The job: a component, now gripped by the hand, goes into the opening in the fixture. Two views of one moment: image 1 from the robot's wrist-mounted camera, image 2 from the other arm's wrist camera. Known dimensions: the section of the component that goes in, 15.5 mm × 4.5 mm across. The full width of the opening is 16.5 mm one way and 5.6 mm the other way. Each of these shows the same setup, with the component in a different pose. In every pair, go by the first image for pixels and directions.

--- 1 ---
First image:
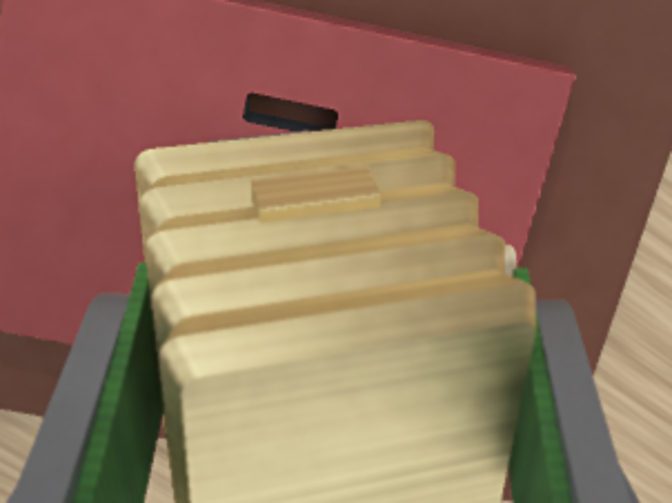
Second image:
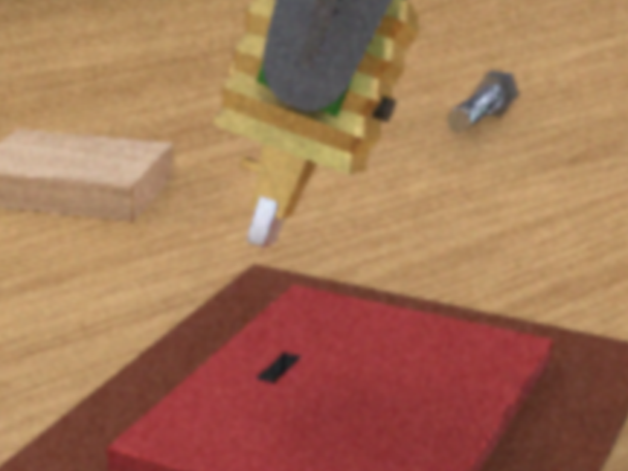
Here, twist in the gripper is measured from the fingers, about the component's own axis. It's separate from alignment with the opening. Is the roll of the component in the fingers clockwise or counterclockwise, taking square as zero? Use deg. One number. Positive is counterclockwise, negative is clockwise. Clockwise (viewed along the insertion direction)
-2

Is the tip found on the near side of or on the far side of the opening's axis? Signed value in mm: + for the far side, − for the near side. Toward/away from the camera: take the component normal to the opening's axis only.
-4.6

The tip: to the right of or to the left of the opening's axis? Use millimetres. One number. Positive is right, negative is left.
-3.1

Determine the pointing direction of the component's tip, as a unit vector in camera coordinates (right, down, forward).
[-0.27, -0.55, 0.79]

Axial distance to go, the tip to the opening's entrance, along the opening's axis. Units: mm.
31.4 mm

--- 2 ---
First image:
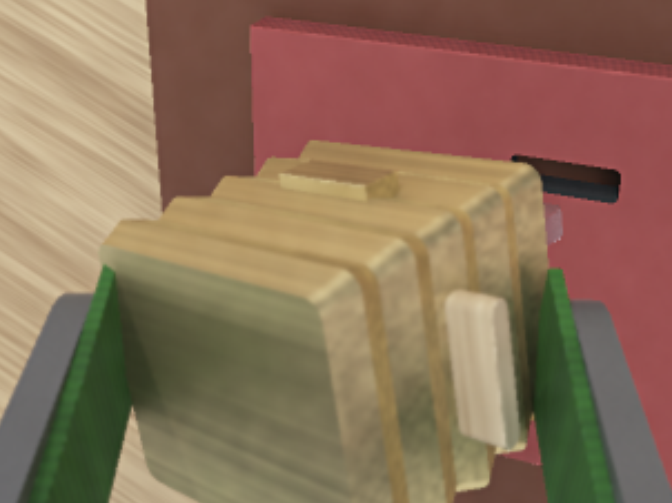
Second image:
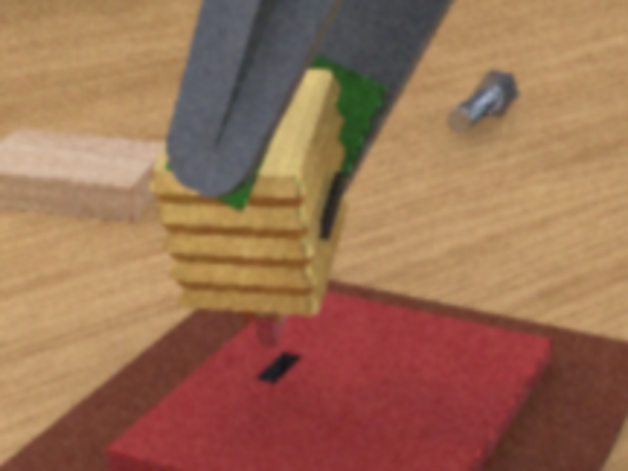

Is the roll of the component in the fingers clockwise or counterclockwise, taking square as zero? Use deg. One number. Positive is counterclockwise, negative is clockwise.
11

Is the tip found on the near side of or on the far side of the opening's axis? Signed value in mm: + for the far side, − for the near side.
1.5

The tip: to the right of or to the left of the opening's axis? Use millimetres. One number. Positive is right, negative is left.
-4.4

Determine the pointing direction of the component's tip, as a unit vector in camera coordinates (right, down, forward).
[0.64, -0.30, 0.71]

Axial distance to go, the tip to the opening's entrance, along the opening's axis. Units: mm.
13.2 mm
